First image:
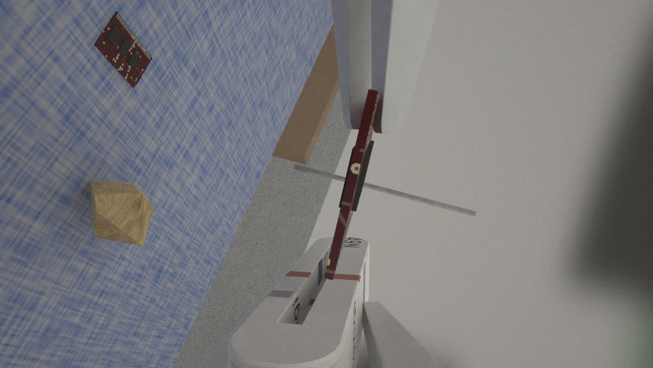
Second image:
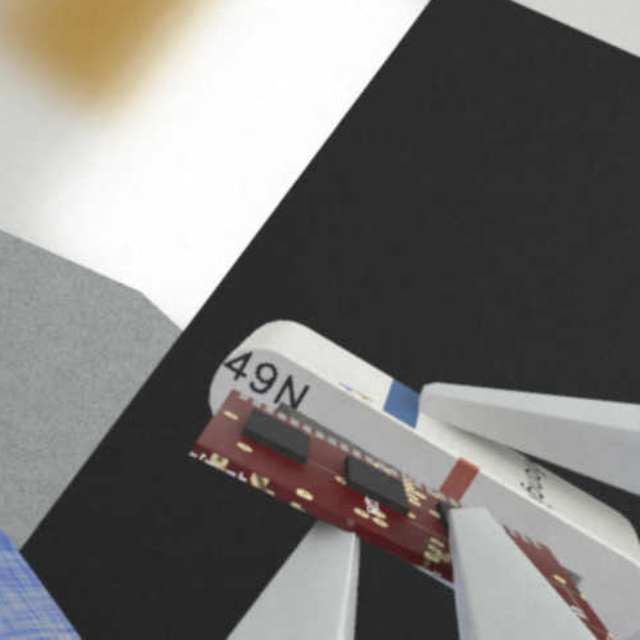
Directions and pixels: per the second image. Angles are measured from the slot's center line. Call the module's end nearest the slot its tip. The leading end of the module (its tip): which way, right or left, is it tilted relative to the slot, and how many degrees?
Left, 9°
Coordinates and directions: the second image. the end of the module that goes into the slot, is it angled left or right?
left
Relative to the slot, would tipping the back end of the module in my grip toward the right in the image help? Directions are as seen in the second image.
No
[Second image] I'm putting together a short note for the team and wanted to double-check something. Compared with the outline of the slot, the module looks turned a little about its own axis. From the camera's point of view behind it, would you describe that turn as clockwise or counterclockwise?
Counterclockwise
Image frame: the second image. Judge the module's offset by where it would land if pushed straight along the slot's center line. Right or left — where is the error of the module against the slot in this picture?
Left
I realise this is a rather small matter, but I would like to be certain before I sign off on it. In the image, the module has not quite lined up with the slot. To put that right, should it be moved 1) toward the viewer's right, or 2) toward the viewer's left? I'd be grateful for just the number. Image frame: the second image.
1
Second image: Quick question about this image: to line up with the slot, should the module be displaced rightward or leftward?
It should be displaced rightward.
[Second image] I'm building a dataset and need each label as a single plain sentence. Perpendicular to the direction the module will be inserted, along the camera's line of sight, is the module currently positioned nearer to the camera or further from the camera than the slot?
It is positioned nearer to the camera.
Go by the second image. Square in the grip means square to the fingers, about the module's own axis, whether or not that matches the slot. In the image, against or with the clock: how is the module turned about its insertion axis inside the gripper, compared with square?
with the clock
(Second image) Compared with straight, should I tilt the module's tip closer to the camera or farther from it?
Closer to the camera.
